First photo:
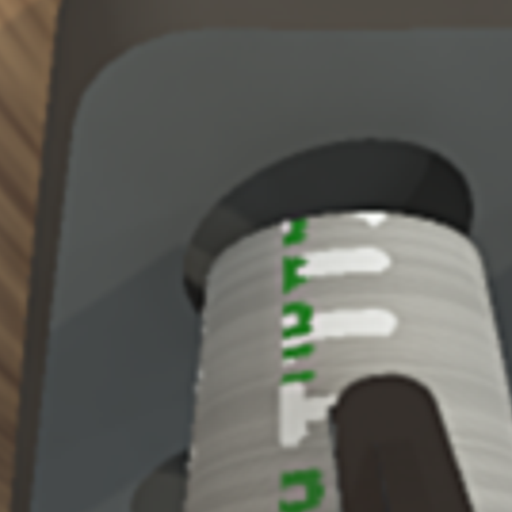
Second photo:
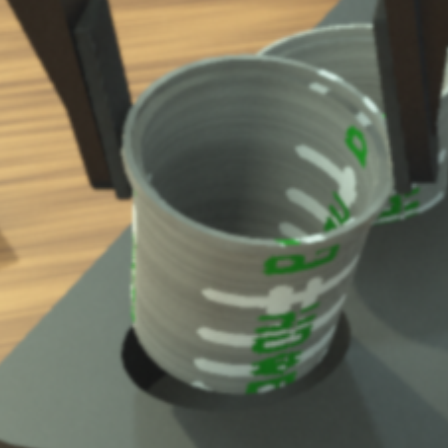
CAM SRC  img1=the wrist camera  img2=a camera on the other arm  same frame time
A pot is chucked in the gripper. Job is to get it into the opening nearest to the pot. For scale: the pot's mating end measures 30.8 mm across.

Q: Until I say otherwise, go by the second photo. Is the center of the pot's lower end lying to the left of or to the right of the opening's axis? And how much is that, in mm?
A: 0.0 mm

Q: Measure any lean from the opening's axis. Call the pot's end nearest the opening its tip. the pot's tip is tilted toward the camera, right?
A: no

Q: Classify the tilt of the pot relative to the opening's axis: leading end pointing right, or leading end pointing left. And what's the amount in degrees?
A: left, 9 degrees

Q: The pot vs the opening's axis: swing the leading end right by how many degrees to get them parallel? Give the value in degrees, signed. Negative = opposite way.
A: 9
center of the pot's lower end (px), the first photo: (344, 281)
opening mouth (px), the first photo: (332, 251)
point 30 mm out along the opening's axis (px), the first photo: (414, 458)
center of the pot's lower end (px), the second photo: (234, 312)
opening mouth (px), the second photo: (236, 339)
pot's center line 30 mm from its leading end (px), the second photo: (258, 172)
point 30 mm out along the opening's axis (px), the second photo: (222, 170)
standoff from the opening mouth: 5.0 mm
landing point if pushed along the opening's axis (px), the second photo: (237, 339)
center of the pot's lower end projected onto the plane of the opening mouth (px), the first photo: (332, 250)
